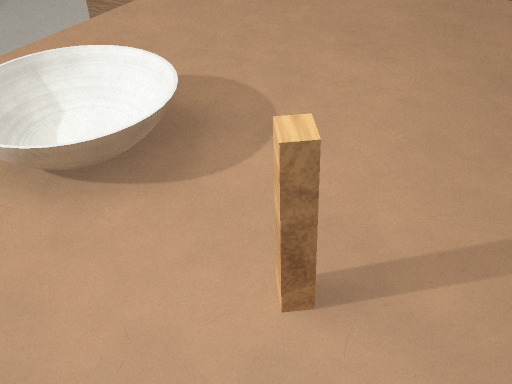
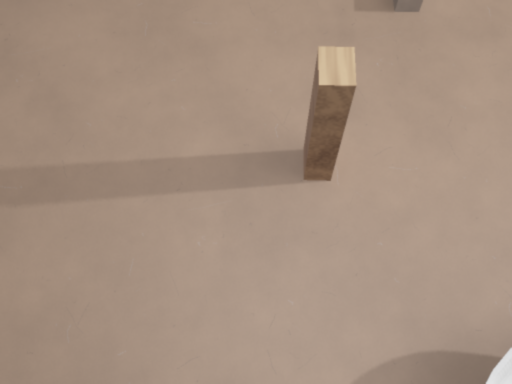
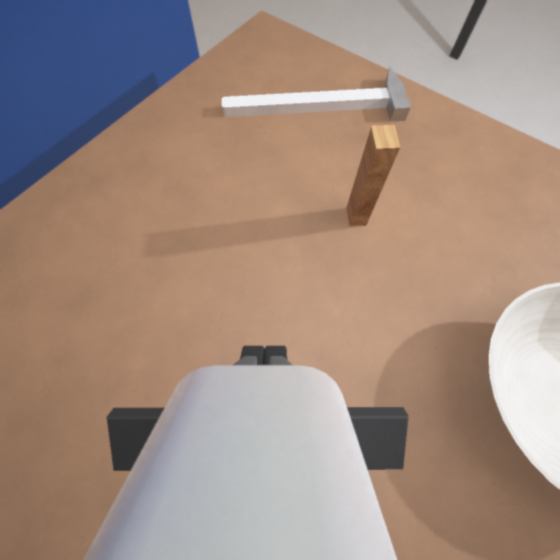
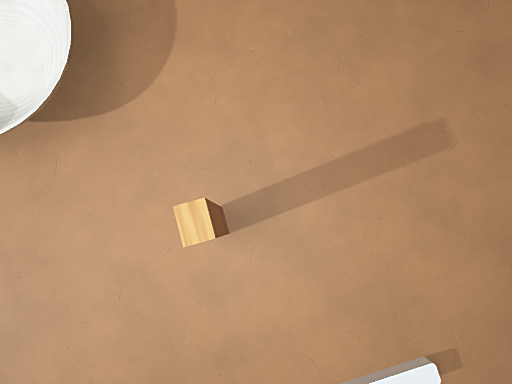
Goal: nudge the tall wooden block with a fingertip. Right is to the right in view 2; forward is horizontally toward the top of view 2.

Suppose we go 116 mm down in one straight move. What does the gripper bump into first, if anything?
Nothing
